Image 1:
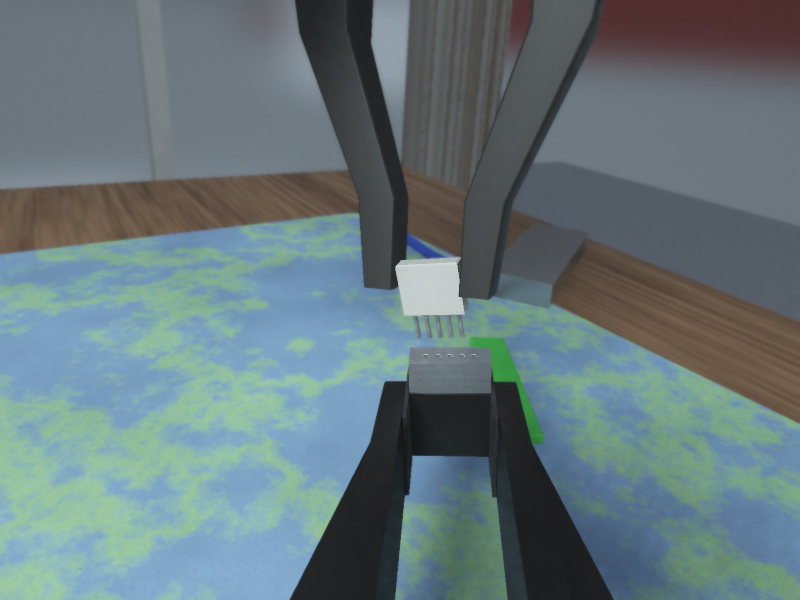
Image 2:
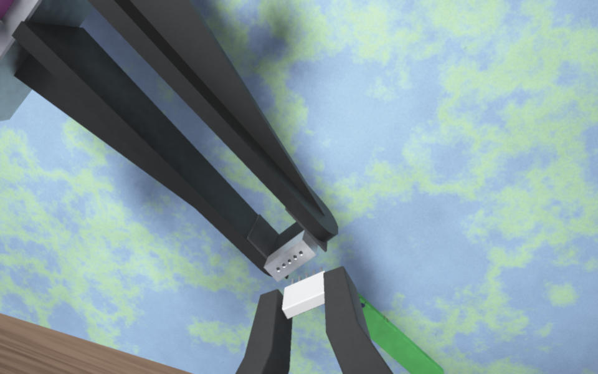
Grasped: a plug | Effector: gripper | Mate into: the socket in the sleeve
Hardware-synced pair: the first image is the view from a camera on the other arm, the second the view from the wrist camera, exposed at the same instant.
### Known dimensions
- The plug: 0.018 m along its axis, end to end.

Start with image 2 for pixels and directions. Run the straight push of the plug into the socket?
Not yet. Tilt the plug's back end 5° to the left and 6° away from the viewer, pivoting on its tip. Turn it 15° anticlockwise, as seen from its back end. Move the plug 7 mm to the left and 2 mm toward the viewer. Then guide it straight in.
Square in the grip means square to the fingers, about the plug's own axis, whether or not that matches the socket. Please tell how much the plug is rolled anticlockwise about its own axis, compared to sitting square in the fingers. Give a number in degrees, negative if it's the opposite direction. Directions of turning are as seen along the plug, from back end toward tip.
0
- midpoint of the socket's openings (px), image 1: (449, 355)
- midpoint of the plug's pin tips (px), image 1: (440, 337)
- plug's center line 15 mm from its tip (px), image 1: (429, 274)
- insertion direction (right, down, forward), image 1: [0.04, 0.91, 0.41]
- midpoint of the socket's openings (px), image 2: (289, 261)
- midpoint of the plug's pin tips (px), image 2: (306, 274)
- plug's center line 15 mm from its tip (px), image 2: (306, 299)
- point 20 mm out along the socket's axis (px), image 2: (277, 298)
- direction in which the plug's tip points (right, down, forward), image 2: [0.02, -0.24, 0.97]
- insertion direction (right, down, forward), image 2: [0.14, -0.32, 0.94]
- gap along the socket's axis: 1 mm
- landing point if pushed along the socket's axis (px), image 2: (307, 272)
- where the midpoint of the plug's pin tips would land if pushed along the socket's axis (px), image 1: (440, 340)
